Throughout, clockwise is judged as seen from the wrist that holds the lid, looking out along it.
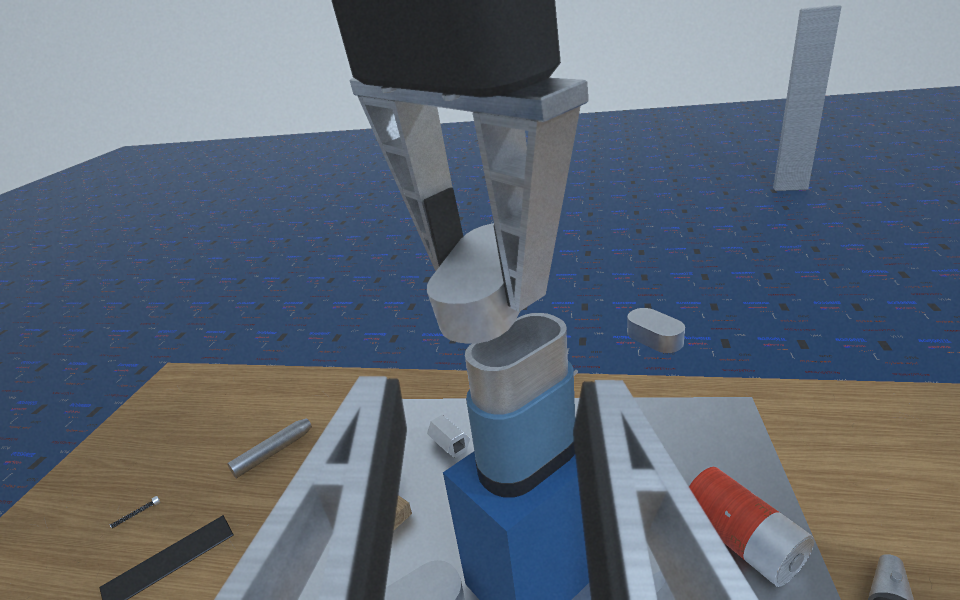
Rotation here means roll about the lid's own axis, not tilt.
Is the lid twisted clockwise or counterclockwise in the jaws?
Counterclockwise
